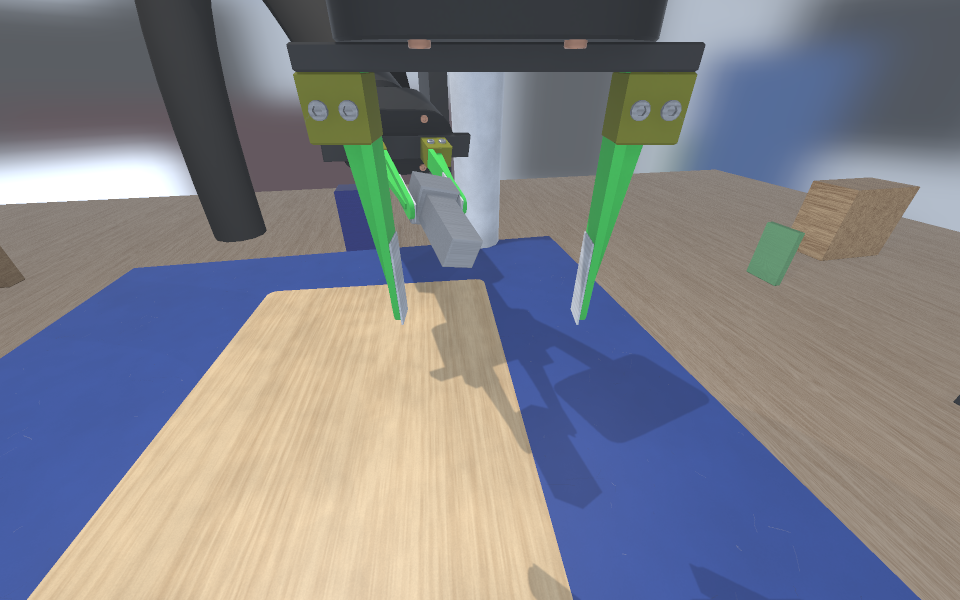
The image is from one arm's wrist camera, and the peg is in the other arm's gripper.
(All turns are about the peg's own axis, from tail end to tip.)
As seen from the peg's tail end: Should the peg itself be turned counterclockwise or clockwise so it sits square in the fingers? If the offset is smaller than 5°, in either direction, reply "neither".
Clockwise
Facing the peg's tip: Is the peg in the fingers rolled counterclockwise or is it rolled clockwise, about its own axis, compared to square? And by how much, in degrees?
13° clockwise
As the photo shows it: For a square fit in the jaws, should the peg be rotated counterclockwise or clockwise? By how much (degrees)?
13° counterclockwise
